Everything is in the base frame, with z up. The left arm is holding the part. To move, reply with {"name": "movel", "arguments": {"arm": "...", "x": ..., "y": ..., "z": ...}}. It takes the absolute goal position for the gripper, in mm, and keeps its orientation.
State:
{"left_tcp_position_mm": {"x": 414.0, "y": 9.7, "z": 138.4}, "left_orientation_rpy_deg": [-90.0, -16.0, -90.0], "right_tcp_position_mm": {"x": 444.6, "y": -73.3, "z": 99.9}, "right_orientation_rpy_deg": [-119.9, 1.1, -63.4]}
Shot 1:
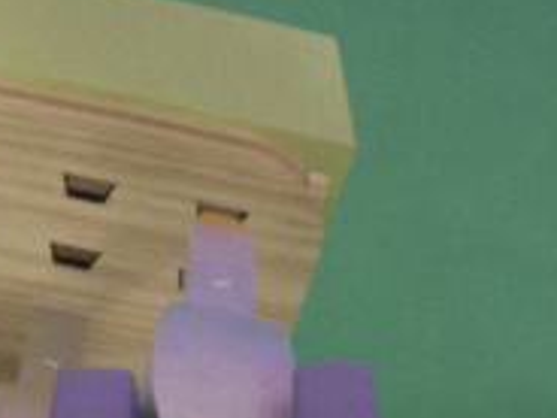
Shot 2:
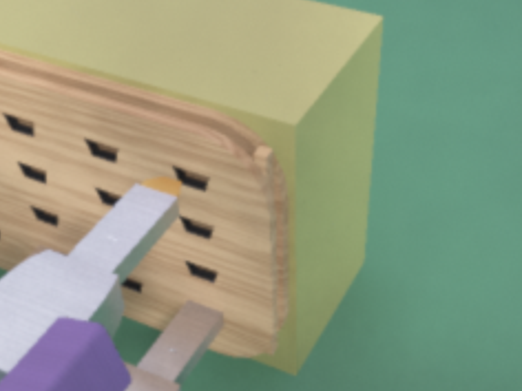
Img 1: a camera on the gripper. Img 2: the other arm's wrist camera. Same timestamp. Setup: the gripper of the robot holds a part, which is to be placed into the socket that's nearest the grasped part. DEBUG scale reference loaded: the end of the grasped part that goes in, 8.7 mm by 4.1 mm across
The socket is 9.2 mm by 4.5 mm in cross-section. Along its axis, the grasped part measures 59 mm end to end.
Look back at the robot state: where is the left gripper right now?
{"x": 414.0, "y": 9.7, "z": 138.4}
